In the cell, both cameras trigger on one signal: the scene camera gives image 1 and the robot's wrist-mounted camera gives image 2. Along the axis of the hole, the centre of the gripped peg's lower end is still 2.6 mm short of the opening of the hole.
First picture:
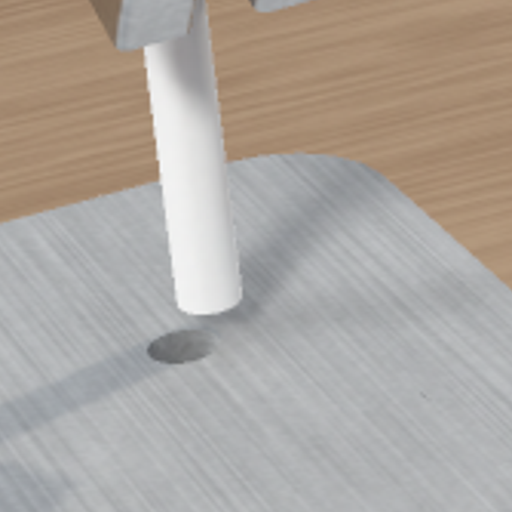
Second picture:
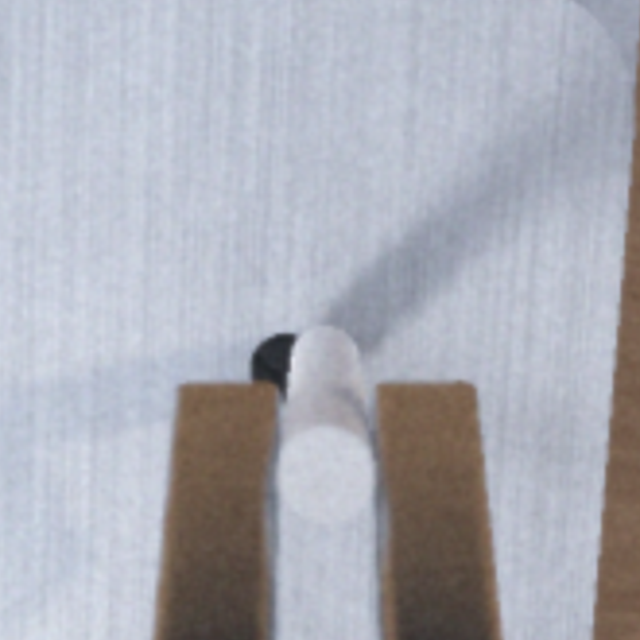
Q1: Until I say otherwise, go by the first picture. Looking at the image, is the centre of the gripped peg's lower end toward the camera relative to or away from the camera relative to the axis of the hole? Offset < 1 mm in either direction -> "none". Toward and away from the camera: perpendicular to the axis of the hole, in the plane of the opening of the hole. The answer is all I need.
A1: away

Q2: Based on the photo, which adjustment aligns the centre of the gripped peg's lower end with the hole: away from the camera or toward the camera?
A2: toward

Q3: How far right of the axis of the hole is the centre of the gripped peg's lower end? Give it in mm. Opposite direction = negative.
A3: 2.4

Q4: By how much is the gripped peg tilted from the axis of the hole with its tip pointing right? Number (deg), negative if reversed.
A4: 0
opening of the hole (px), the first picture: [183, 346]
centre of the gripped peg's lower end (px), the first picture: [209, 299]
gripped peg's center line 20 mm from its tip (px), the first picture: [179, 63]
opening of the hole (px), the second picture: [285, 369]
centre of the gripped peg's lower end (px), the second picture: [325, 359]
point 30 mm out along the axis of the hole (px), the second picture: [275, 441]
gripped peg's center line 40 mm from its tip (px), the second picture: [325, 463]
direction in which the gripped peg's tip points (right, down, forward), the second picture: [-0.01, -0.19, 0.98]
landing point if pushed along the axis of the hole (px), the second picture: [325, 354]
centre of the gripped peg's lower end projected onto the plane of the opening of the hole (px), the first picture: [213, 329]

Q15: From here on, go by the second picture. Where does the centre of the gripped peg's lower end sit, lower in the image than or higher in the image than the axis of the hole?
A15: higher

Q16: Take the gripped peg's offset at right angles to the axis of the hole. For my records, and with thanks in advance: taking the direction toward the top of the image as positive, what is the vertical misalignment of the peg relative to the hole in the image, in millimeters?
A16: +1.2 mm
